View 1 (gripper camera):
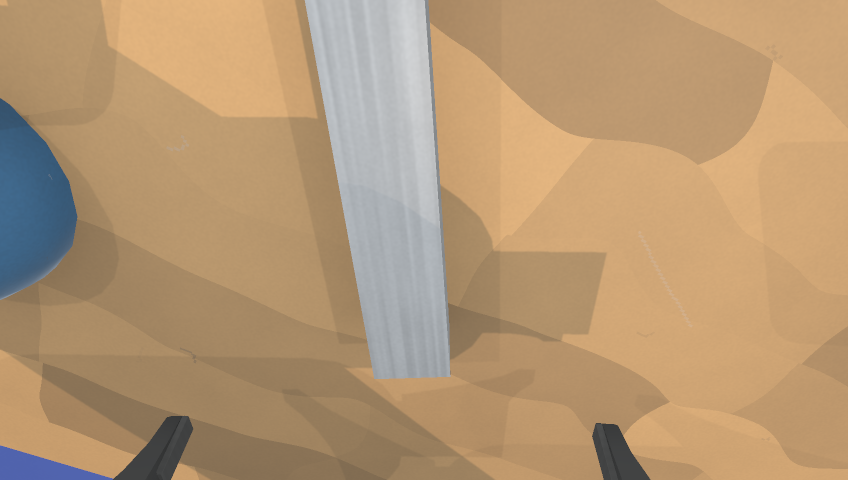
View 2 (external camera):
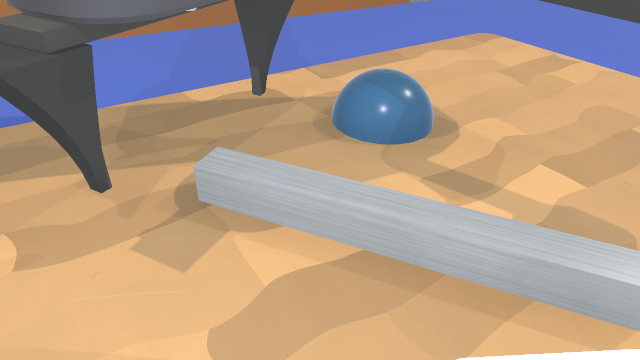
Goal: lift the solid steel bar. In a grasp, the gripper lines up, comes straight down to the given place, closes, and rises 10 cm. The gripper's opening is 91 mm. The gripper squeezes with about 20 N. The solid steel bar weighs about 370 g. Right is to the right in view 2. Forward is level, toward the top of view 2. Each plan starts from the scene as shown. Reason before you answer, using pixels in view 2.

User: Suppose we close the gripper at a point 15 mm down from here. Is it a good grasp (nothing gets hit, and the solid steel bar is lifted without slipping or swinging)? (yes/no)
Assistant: Open fingertips: (117, 220) and (257, 122)
Their height above the table: 9 mm
Way in: clear.
Between the pads: nothing. They close 5 mm to the side of it.
Answer: no

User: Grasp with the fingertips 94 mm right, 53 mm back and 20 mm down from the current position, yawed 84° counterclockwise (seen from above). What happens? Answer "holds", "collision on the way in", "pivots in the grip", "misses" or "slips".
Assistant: Open fingertips: (328, 215) and (584, 320)
Their height above the table: 4 mm
Way in: a finger hits the solid steel bar at (326, 189).
Answer: collision on the way in

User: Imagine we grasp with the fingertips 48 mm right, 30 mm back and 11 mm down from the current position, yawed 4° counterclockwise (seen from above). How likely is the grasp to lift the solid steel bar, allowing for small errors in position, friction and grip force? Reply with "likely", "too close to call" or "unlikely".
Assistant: Open fingertips: (244, 278) and (348, 145)
Their height above the table: 12 mm
Way in: clear.
The fingers overlap it by 5 mm from their tips.
Width at the pads: 17 mm
Once gripped, the pads press on it head-on.
Weight: about 370 g
Center of mass: (393, 223), 33 mm horizontally from the middle of where it's gripped
The pads can hold that.
Answer: likely
